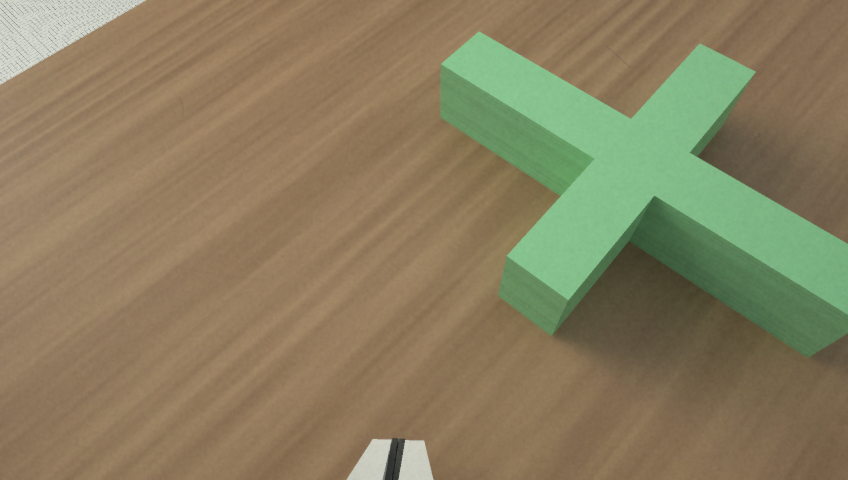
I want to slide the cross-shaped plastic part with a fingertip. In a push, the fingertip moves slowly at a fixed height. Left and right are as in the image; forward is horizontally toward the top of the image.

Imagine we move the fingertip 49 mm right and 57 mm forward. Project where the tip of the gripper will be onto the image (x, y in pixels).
(568, 253)

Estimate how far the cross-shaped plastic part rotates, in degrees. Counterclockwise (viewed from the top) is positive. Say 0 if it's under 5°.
0
